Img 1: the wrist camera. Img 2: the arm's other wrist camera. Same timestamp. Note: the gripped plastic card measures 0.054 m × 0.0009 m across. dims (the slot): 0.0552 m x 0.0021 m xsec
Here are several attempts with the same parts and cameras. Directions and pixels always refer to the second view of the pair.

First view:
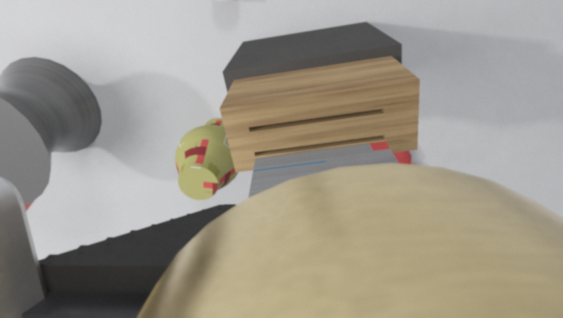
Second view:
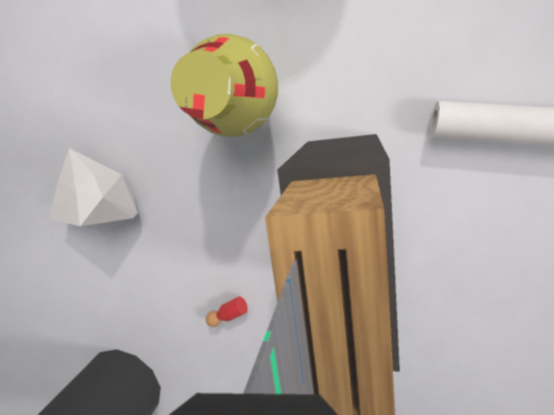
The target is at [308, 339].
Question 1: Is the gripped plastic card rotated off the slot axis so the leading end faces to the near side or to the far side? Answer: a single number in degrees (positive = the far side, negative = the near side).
0

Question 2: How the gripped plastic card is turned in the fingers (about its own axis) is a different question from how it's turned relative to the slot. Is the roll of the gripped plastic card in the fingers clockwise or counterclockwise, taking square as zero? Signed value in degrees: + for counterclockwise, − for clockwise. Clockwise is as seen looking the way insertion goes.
8

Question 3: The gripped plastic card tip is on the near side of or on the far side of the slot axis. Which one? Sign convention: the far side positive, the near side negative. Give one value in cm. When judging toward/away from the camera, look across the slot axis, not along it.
0.0
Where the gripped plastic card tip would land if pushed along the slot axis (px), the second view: [308, 339]
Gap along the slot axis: 0.4 cm

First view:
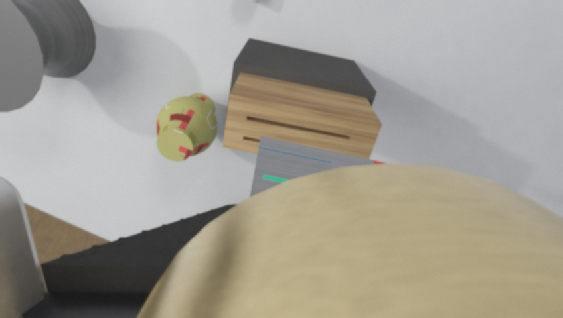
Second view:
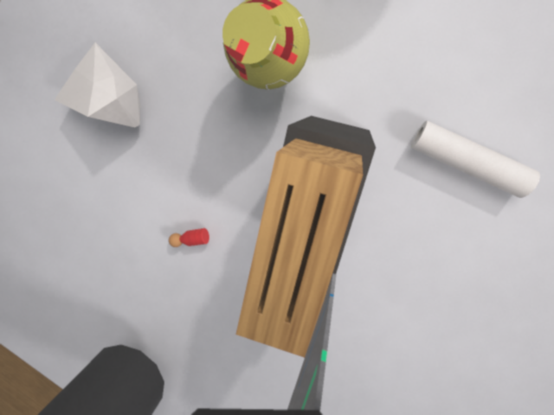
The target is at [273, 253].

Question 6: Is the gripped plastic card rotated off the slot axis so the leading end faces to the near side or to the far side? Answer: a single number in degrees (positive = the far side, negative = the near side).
0

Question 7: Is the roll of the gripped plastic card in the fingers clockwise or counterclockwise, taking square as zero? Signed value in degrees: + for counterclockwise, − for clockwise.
-13

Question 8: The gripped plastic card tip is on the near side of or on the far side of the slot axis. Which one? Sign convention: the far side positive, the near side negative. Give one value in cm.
0.7
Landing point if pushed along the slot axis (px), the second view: [320, 287]
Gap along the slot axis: 3.8 cm

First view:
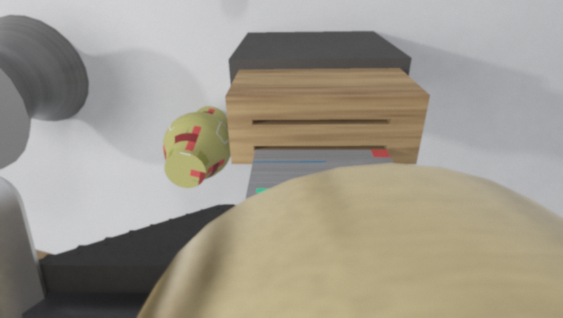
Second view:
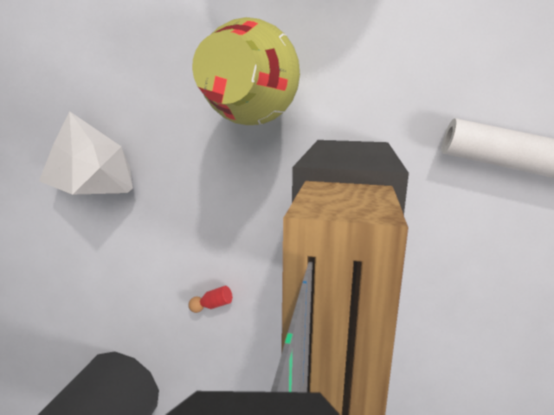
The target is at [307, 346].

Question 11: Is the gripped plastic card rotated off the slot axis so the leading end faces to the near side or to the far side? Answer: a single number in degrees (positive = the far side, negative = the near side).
0

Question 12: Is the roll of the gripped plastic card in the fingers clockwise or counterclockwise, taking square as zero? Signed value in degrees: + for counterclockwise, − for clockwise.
0

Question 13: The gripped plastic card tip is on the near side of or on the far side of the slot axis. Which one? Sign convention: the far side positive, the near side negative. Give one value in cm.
0.0
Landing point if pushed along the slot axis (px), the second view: [307, 346]
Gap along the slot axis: 0.2 cm

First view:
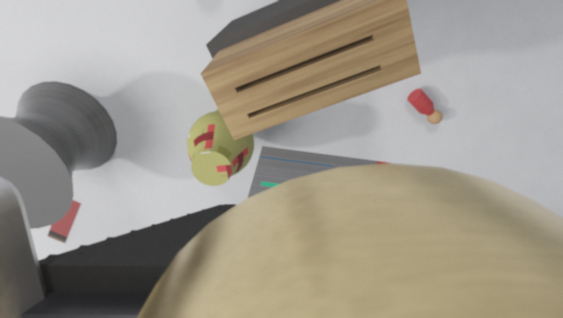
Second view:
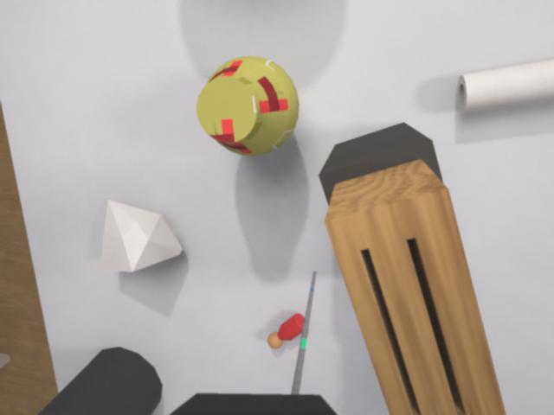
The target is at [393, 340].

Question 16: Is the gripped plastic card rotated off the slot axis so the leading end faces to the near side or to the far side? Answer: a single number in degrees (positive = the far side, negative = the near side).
3

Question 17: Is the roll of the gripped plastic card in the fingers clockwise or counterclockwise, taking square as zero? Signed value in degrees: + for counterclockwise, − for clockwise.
-7

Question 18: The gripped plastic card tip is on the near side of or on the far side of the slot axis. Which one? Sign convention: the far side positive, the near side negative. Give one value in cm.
0.6
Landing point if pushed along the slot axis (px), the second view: [302, 345]
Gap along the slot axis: 0.5 cm
